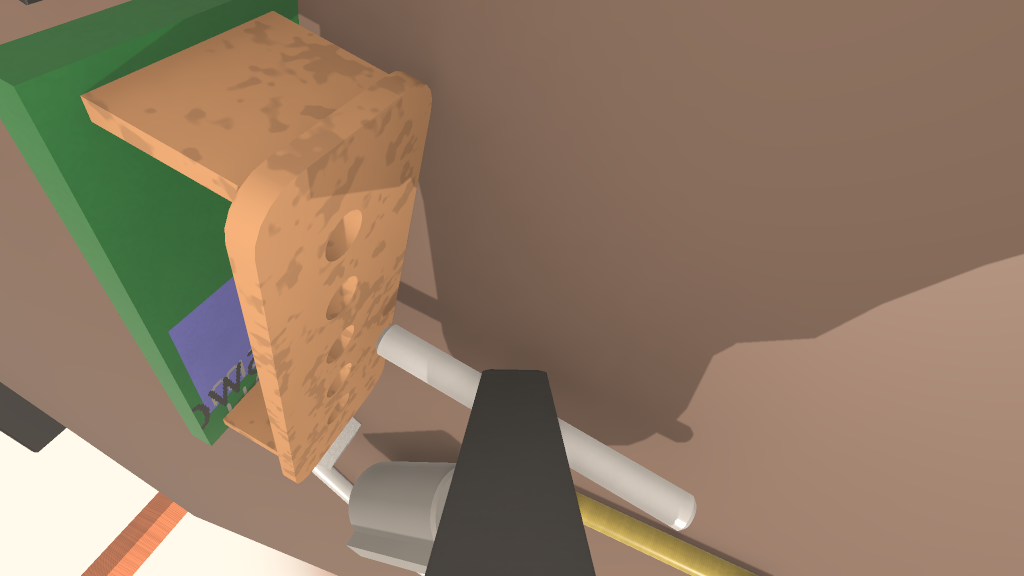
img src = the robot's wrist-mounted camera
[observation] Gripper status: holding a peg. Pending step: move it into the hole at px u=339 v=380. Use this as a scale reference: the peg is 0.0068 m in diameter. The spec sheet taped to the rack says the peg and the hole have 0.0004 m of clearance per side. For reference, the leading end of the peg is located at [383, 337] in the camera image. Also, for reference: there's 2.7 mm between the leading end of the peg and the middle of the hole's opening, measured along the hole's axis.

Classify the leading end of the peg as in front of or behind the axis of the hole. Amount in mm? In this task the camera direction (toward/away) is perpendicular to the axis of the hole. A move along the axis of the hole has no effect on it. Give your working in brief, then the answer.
Tip at [383, 337], hole at [339, 380]
Gap along the axis ≈ 2.7 mm
Pushed straight in, it lands at [372, 330]
Its miss has a component of 0.1 px away from the viewer
Scale that way ≈ 1.25 px/mm
Offset = 0.1 / 1.25 = 0.1 mm
Answer: behind, 0.1 mm
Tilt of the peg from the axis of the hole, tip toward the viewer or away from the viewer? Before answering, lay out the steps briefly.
Tip at [383, 337]
50 mm back along its center line: [609, 469]
If it were straight, that would be at [605, 465]
The difference has a component of 6.9 px toward the viewer
At about 1.5 px/mm, that's 6.9 / 1.5 = 4.6 mm
Its back end leans asin(4.6 / 50) = 5° that way, so its tip points away from the viewer
Answer: away
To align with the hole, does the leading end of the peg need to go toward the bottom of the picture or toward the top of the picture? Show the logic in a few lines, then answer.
Tip at [383, 337], hole at [339, 380]
Gap along the axis ≈ 2.7 mm
Pushed straight in, it lands at [372, 330]
Its miss has a component of 59.4 px toward the top of the picture
Scale that way ≈ 5.3 px/mm
Offset = 59.4 / 5.3 = 11.2 mm
Answer: down
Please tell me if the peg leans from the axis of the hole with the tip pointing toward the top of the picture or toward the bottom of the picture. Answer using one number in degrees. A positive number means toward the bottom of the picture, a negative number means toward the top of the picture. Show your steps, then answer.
Tip at [383, 337]
50 mm back along its center line: [609, 469]
If it were straight, that would be at [605, 465]
The difference has a component of 2.2 px toward the bottom of the picture
At about 5.43 px/mm, that's 2.2 / 5.43 = 0.4 mm
Its back end leans asin(0.4 / 50) = 0° that way
Answer: 0
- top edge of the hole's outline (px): [350, 363]
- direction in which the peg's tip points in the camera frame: [-0.87, -0.47, 0.14]
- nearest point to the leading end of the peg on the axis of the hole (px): [351, 387]
